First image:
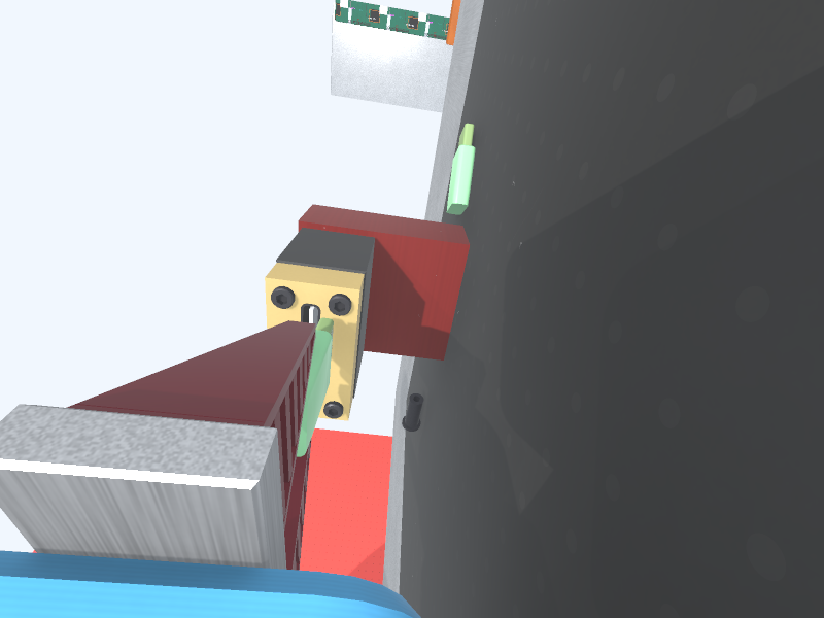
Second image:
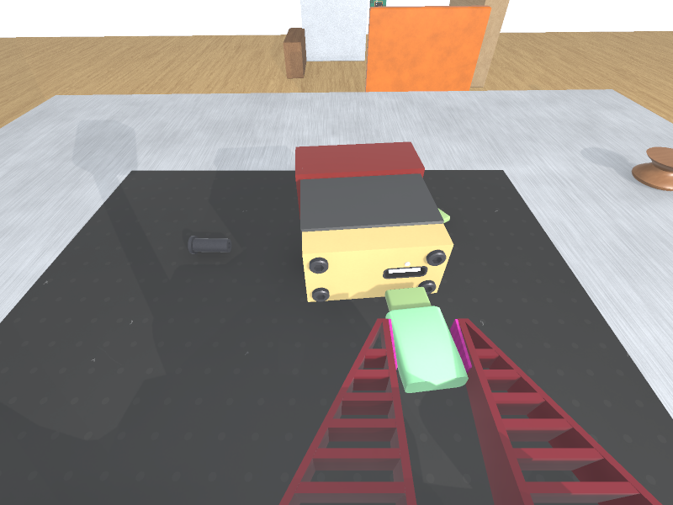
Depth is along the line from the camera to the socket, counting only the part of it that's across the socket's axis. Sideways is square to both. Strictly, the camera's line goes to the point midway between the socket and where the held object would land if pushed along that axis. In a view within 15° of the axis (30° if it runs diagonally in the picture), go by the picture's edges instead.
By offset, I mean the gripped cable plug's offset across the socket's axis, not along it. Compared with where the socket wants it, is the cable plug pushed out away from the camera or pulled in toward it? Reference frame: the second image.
Pushed out

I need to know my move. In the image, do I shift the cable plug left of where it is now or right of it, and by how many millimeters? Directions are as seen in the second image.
Right of it, 2 mm

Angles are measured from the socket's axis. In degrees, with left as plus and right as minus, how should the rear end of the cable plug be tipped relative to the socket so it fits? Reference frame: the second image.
+2°

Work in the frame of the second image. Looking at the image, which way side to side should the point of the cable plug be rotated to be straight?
Right
